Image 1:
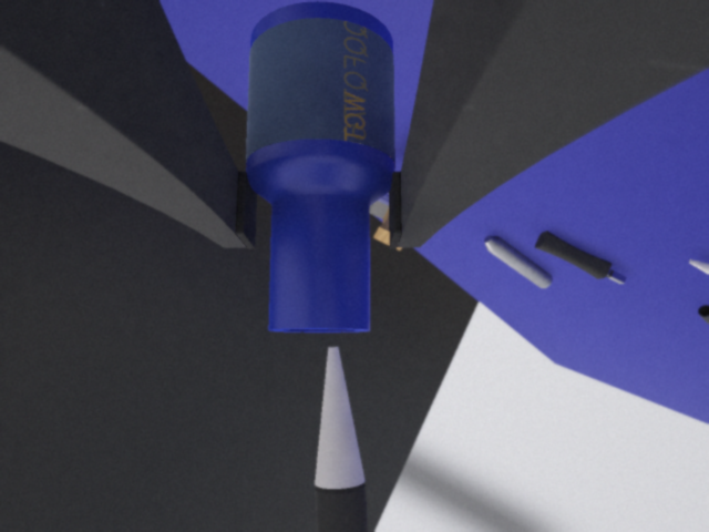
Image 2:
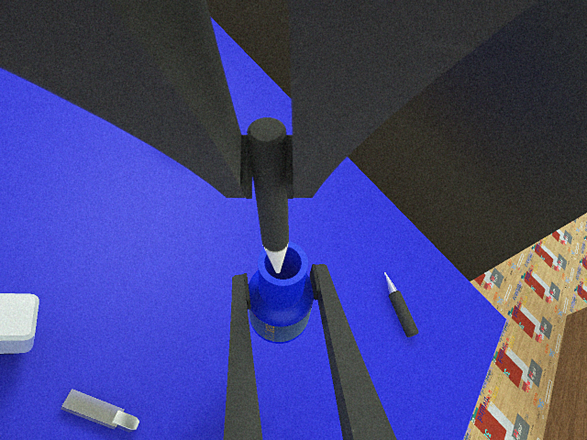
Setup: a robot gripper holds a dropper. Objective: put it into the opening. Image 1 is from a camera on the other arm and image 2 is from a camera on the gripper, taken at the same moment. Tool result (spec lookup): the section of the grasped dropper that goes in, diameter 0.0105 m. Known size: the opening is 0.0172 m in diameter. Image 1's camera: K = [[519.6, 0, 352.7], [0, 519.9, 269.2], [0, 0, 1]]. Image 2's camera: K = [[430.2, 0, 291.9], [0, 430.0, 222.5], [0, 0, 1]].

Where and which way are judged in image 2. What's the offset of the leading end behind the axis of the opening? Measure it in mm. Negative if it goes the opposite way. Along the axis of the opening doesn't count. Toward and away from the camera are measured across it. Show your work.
Image 2: leading end at [277, 271], opening at [283, 262]
Image 1: leading end at [333, 347], opening at [319, 330]
Let g be the gap along the axis, d the offset away from image 2's camera, and s the offset to the right in image 2
s ≈ -2.1 mm
In image 2 it looks -4.0 mm out along the axis: 0.44 g + 0.9 d + 0.01 s = -4.0
In image 1 it looks 3.6 mm out along the axis: 1.0 g + 0.04 d - 0.01 s = 3.6
Solving: g = 3.8 mm, d = -6.3 mm
=> -6.3
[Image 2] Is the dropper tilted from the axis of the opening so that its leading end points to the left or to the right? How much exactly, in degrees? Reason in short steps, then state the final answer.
Leading end at [277, 271]
50 mm back along its center line: [272, 209]
If it were straight, that would be at [281, 209]
The difference has a component of 8.2 px to the left
At about 2.91 px/mm, that's 8.2 / 2.91 = 2.8 mm
Its rear end leans asin(2.8 / 50) = 3° that way, so its leading end points to the right
=> Right, 3°
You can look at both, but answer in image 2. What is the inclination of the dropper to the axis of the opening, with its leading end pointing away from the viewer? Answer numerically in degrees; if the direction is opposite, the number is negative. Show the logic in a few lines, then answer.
If it were straight, the dropper would be seen about 25° from end-on
It's seen about 25° from end-on
Its rear end leans 25 - 25 = 0°
=> 0
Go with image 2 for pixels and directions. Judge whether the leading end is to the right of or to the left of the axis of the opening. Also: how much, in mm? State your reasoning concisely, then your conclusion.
Leading end at [277, 271], opening at [283, 262]
Gap along the axis ≈ 3.9 mm
Pushed straight in, it lands at [277, 274]
Its miss has a component of 4.6 px to the left
Scale that way ≈ 2.2 px/mm
Offset = 4.6 / 2.2 = 2.1 mm
=> Left, 2.1 mm
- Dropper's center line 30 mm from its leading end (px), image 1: [340, 492]
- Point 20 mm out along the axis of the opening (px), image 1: [318, 420]
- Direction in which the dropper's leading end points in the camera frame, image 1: [-0.06, -0.99, 0.15]
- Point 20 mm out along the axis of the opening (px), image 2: [284, 241]
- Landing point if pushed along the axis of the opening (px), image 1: [333, 329]
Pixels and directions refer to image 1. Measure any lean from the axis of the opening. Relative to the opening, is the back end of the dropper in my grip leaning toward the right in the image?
Yes
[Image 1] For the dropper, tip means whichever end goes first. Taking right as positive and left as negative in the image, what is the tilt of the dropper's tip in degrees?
-3°
